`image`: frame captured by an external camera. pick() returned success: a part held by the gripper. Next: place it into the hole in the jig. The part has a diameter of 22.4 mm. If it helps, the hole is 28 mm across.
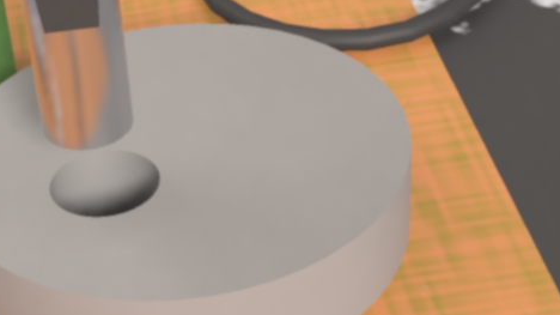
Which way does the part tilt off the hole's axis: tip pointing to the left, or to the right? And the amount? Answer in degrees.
0.3° left
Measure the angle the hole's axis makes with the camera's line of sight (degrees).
53.7
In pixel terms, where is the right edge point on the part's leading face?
(133, 116)
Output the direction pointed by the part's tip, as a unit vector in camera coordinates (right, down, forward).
[0.12, 0.76, 0.64]
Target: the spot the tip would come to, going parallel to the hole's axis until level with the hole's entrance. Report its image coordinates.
(96, 185)
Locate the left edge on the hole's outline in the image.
(49, 190)
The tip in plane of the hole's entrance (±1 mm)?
No
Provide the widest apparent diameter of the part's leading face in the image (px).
91
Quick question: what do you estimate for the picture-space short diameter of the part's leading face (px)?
51
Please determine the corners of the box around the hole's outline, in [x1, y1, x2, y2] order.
[49, 150, 160, 217]
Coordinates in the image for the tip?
(87, 123)
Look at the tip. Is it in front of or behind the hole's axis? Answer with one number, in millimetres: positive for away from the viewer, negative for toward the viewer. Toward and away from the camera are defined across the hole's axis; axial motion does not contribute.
-0.5
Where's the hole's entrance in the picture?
(104, 182)
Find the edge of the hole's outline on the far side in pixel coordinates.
(99, 151)
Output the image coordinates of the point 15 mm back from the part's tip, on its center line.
(80, 70)
